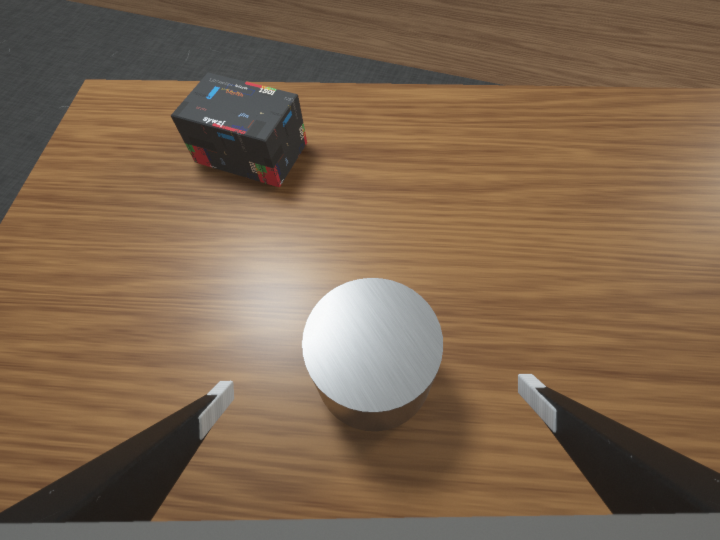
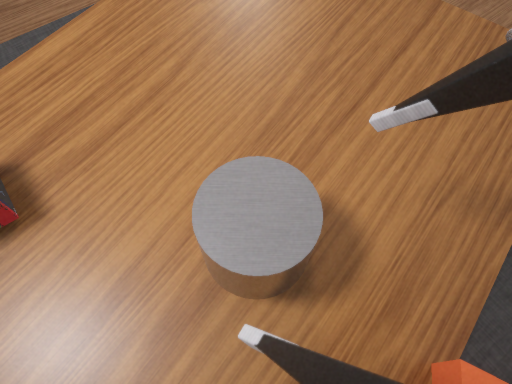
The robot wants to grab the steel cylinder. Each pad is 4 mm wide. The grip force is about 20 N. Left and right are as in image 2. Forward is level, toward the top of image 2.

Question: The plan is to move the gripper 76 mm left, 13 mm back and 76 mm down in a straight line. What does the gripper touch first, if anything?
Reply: The steel cylinder
